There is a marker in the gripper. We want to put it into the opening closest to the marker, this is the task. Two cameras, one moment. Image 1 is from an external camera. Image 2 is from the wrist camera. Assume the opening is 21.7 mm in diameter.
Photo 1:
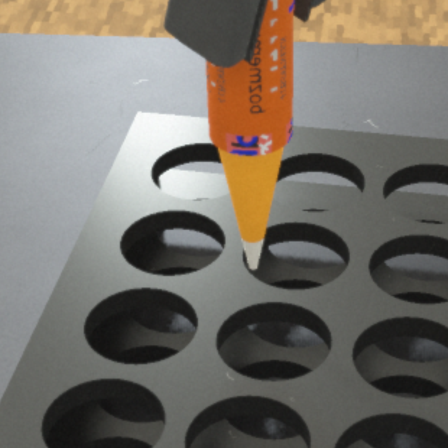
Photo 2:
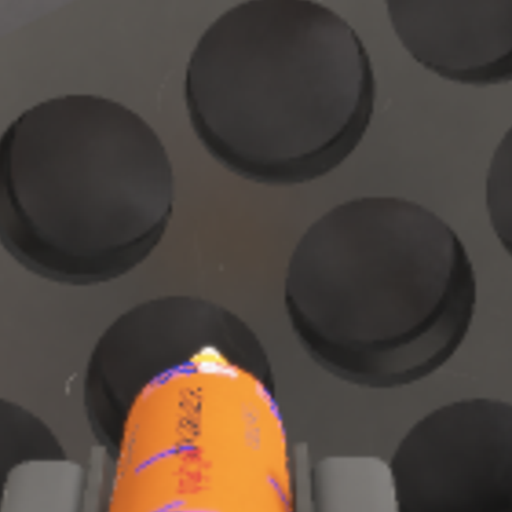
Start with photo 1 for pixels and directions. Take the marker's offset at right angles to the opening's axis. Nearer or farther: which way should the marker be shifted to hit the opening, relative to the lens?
Nearer
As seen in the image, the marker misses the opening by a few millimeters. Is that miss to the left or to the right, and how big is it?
To the left, 3.6 mm
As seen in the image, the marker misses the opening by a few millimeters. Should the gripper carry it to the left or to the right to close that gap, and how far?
To the right, 3.6 mm
